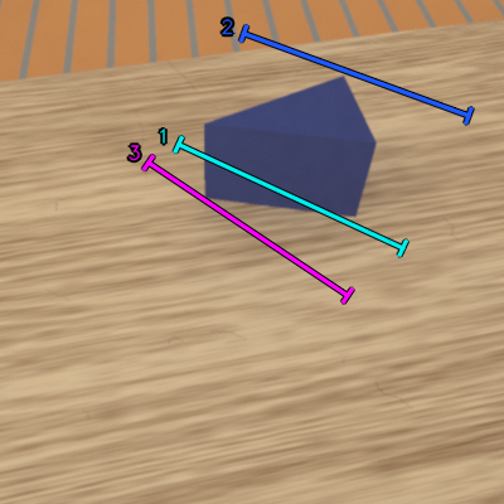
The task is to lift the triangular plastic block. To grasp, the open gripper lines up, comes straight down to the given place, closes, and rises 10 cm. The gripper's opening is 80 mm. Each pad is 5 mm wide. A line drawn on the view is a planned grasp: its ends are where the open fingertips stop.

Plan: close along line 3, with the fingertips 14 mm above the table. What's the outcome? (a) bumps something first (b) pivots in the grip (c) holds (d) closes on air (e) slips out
d
